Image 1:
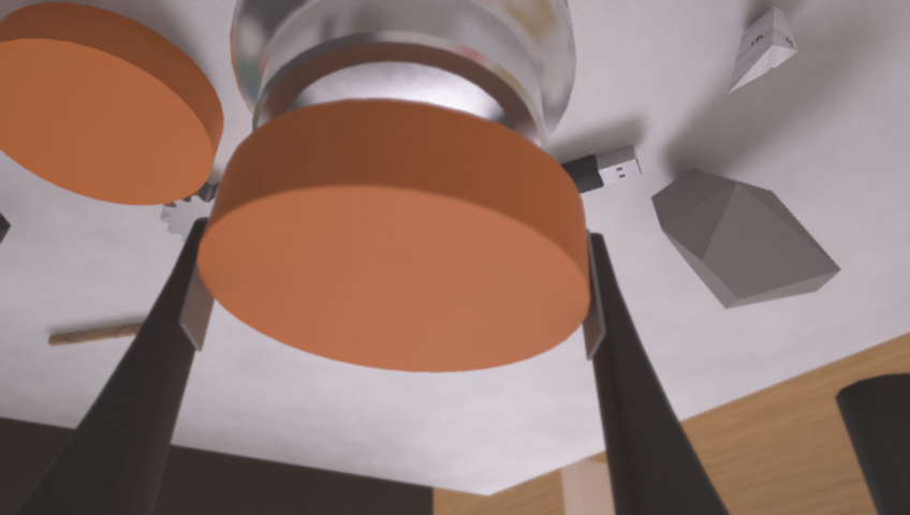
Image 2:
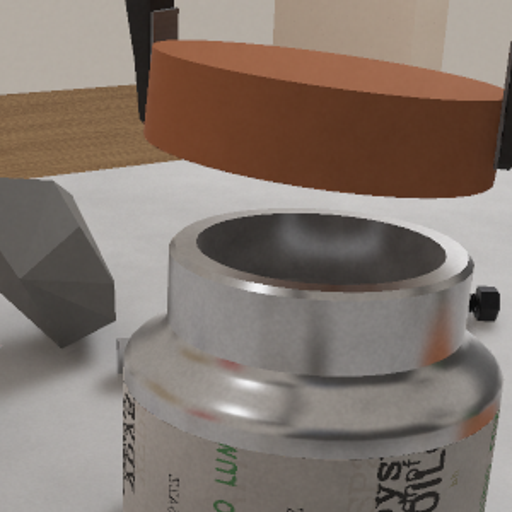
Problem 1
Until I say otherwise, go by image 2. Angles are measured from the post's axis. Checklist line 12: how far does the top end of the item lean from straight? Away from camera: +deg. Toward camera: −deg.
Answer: 2°
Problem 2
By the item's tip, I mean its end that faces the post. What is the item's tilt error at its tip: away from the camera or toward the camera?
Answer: The tip is off by 2° toward the camera.
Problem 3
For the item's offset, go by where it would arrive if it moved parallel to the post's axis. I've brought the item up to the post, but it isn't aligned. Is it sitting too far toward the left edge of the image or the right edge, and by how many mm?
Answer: The left edge, 1.7 mm
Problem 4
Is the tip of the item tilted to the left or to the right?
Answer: The tip is tilted to the left.
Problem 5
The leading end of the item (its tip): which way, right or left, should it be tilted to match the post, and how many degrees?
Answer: Right, 5°
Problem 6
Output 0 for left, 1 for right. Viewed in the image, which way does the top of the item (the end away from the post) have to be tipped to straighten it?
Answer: 0
